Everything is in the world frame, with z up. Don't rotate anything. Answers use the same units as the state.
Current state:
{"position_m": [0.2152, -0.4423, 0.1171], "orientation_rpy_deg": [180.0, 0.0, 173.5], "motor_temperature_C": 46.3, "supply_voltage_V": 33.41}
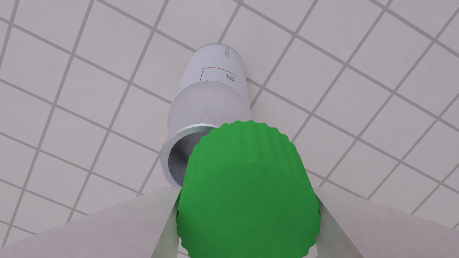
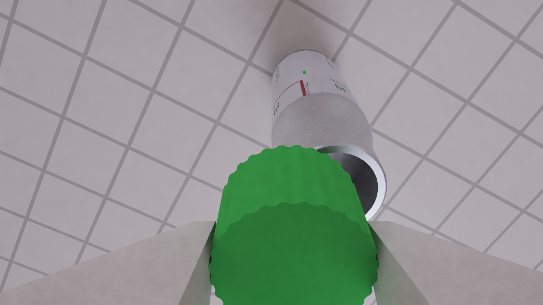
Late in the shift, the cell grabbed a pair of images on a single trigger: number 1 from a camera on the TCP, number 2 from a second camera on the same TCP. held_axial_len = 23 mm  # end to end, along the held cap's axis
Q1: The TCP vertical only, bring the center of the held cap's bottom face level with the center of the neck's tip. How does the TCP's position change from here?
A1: [0.0000, 0.0000, -0.0057]

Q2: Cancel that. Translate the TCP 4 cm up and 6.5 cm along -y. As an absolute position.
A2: [0.2152, -0.5073, 0.1571]
